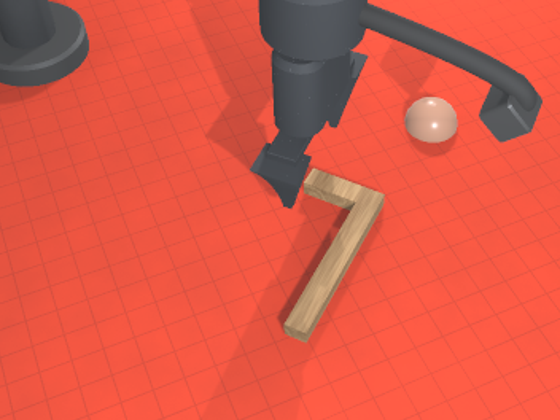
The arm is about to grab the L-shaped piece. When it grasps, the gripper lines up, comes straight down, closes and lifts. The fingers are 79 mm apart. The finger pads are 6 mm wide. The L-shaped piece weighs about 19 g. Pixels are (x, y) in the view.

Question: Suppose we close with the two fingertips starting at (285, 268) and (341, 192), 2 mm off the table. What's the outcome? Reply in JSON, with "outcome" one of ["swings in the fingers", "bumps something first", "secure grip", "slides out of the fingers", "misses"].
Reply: {"outcome": "bumps something first"}
